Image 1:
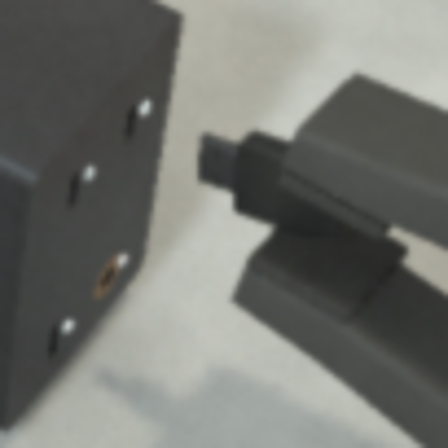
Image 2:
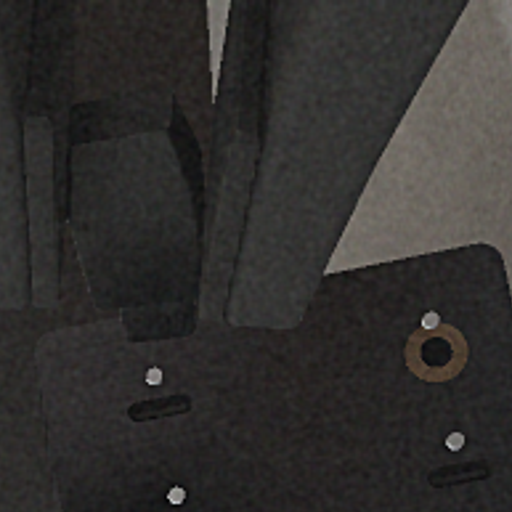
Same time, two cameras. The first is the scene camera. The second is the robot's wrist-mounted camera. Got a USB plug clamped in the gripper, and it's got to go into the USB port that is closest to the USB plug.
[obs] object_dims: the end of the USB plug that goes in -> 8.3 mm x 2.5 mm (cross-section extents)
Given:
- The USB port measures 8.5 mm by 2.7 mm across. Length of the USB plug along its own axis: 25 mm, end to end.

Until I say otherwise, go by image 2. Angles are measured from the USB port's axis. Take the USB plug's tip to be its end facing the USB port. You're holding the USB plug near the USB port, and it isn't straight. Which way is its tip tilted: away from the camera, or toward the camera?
away

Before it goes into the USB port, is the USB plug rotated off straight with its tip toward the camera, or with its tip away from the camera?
It's rotated with its tip away from the camera.

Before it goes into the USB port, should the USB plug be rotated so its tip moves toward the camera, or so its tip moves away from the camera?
It should be rotated so its tip moves toward the camera.

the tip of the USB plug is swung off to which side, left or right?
right

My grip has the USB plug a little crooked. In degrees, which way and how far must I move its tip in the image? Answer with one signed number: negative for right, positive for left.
11°

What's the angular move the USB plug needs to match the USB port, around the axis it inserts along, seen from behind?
14 degrees counterclockwise
